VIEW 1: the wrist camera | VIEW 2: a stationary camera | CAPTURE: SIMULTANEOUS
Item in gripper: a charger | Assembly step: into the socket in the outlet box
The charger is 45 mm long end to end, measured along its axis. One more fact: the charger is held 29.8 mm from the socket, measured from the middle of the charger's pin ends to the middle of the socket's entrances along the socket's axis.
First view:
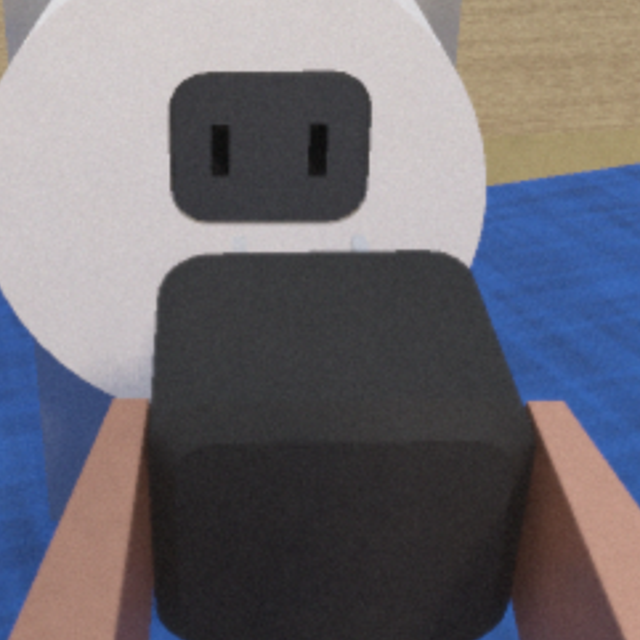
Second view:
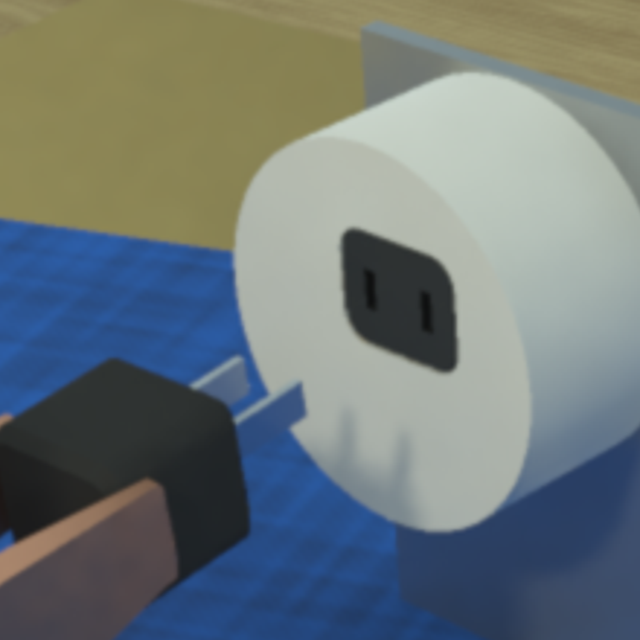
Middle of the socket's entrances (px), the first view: (268, 150)
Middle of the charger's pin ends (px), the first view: (297, 259)
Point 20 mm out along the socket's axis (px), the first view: (272, 208)
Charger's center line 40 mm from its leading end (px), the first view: (332, 510)
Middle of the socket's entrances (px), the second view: (398, 301)
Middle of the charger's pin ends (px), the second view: (273, 384)
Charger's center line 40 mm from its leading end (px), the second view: (83, 509)
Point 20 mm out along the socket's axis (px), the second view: (307, 346)
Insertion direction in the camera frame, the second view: [0.69, -0.32, 0.65]
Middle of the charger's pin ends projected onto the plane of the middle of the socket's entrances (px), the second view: (410, 316)
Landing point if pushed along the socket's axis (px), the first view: (288, 164)
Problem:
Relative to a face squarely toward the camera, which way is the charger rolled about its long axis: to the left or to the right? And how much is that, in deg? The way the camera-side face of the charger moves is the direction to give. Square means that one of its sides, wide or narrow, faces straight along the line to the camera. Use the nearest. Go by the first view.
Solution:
Right, 8°
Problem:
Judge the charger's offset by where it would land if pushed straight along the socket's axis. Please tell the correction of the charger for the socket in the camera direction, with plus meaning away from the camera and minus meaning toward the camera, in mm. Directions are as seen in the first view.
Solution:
-2.1 mm
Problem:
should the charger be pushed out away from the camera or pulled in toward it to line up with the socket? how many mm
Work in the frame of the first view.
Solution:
pulled in toward the camera, 2.1 mm
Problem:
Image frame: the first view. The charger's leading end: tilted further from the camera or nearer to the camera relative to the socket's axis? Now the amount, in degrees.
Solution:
Nearer, 6°
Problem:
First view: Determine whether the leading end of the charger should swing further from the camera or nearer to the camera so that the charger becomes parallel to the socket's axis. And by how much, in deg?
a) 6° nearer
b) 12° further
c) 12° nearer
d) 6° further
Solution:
d
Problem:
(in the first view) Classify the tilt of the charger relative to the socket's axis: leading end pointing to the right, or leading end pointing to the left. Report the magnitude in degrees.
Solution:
Left, 1°
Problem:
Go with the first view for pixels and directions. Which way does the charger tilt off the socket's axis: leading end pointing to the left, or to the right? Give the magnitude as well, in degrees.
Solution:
Left, 1°
